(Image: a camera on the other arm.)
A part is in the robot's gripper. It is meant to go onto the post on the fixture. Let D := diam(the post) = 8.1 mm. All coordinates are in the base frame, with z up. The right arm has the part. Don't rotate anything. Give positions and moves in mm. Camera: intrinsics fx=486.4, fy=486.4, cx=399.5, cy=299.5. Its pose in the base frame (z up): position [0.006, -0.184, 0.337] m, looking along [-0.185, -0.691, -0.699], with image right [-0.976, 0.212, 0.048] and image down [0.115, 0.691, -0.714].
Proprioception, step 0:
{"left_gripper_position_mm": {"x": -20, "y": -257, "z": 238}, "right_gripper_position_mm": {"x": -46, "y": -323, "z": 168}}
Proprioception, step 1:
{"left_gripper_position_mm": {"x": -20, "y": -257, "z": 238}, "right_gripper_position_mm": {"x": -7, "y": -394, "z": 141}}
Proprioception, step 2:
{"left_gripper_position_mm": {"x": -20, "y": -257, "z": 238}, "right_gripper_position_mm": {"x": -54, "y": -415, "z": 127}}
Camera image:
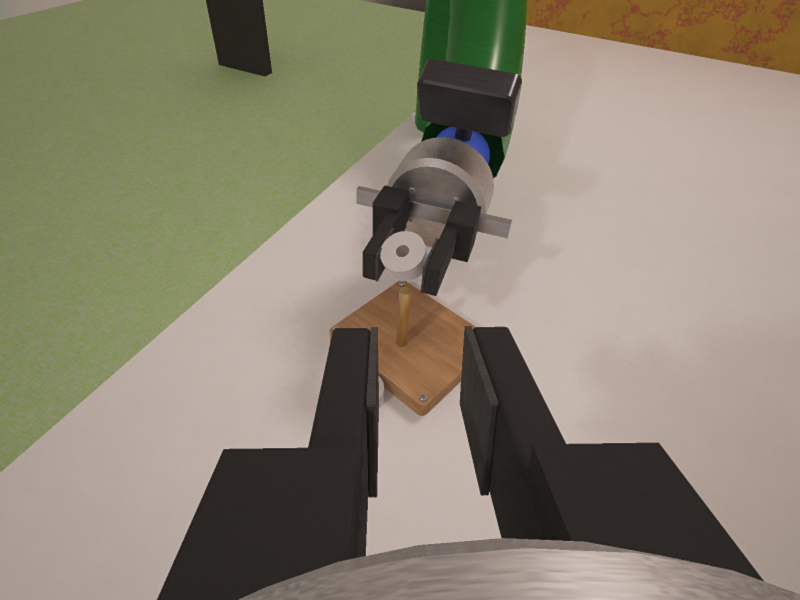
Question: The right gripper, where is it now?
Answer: {"x": -54, "y": -415, "z": 127}
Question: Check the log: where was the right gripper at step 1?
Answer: {"x": -7, "y": -394, "z": 141}
